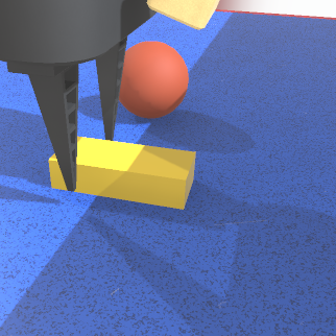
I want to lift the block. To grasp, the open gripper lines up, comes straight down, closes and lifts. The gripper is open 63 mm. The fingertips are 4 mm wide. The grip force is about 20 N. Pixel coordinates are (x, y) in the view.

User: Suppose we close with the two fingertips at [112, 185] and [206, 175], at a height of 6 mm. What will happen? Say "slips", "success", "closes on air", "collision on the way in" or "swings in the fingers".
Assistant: collision on the way in
